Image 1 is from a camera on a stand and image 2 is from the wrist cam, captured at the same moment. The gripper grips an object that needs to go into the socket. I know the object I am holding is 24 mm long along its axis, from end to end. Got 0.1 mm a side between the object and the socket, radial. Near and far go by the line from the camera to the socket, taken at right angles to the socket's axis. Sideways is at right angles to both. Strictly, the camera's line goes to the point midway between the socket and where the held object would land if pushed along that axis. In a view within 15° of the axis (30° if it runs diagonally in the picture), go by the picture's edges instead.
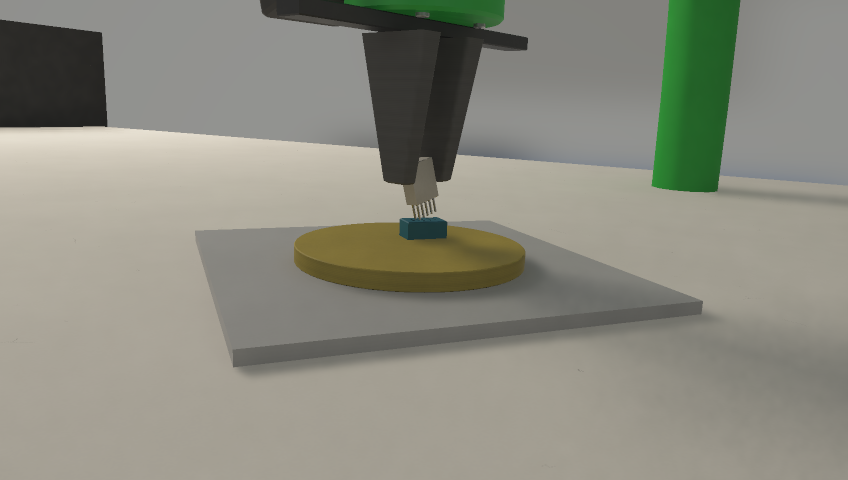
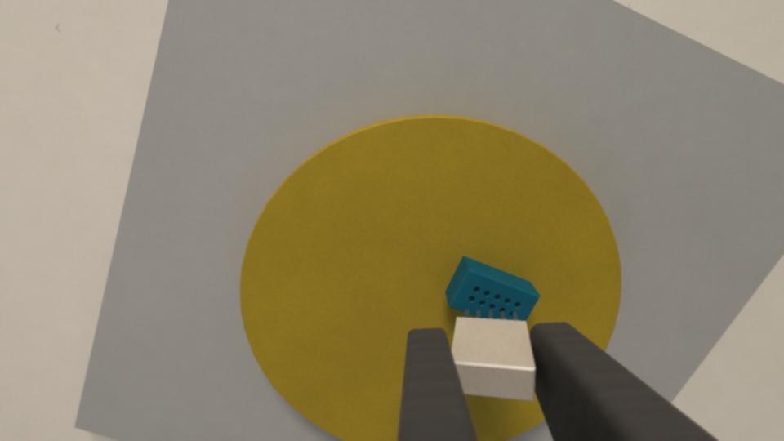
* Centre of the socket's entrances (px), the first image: (423, 219)
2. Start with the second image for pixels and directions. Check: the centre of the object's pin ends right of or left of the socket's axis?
Left
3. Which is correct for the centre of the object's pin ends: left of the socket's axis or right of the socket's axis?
Left
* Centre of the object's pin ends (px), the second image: (490, 317)
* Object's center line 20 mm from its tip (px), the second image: (491, 369)
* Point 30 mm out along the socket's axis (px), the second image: (541, 398)
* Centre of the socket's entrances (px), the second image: (494, 302)
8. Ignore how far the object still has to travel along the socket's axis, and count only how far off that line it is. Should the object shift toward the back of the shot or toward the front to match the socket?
Toward the front
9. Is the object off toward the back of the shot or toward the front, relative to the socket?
Toward the back
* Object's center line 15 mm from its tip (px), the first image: (419, 181)
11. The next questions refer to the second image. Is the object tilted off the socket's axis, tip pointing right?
Yes
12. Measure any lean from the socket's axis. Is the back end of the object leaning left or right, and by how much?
Left, 9°
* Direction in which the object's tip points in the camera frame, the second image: [0.22, -0.22, 0.95]
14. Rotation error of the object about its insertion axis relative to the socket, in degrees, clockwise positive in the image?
-25
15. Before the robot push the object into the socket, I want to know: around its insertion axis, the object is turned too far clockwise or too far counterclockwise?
Too far counterclockwise
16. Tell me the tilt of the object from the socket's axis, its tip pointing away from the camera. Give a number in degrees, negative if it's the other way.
10
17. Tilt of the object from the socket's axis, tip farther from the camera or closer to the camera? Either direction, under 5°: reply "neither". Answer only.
Farther
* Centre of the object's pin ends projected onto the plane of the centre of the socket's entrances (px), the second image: (487, 312)
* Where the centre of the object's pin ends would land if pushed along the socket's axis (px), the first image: (425, 220)
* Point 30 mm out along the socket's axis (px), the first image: (426, 149)
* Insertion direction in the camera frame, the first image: [-0.04, 0.98, 0.21]
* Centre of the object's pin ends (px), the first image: (425, 215)
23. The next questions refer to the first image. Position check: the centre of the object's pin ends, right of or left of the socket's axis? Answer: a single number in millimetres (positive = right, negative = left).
0.8
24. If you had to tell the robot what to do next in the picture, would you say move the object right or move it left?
I'd say move it left.
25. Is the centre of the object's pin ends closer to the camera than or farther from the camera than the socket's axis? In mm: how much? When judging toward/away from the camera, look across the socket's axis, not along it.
Closer, 2.8 mm
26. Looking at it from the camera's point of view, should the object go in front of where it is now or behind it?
behind
